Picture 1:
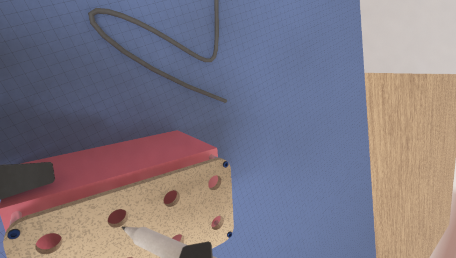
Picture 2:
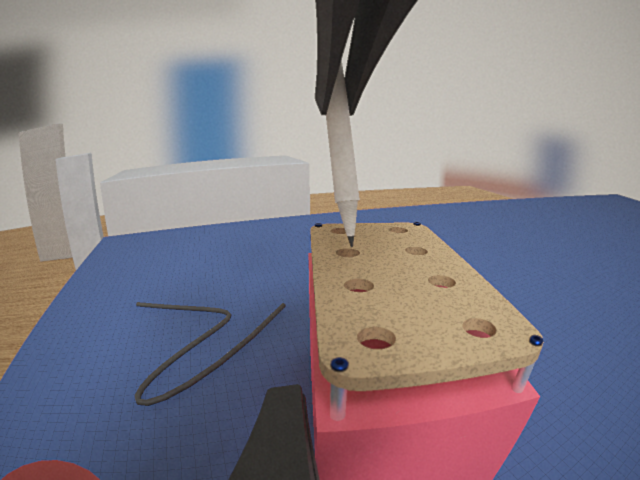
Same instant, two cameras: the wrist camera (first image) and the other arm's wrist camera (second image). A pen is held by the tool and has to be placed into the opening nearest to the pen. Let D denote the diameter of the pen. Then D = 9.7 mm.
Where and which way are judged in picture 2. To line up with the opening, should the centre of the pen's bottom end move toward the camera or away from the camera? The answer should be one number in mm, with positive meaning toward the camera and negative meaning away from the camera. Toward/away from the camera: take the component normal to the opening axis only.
-1.7
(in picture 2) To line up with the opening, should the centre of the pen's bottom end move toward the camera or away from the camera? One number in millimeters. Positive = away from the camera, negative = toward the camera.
1.7
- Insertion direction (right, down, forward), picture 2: [0.00, 0.94, 0.33]
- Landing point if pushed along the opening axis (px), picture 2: (350, 286)
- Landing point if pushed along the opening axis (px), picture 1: (115, 214)
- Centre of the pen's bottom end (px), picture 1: (122, 227)
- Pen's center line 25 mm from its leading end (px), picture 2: (345, 184)
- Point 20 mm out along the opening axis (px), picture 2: (360, 240)
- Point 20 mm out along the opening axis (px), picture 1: (126, 234)
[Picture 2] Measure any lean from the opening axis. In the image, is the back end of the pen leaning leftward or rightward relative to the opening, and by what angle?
Leftward, 7°
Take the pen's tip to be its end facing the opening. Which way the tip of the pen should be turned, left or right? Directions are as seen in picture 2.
It should be turned to the left.
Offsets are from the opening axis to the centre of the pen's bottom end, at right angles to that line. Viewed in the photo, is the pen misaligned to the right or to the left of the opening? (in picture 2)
Left
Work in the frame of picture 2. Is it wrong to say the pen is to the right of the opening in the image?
Yes
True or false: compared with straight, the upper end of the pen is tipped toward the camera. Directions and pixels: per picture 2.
False
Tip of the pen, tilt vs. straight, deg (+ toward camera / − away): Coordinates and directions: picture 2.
18°
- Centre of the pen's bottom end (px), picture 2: (351, 247)
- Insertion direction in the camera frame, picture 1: [-0.58, -0.18, 0.79]
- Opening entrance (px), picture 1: (118, 218)
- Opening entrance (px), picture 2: (359, 285)
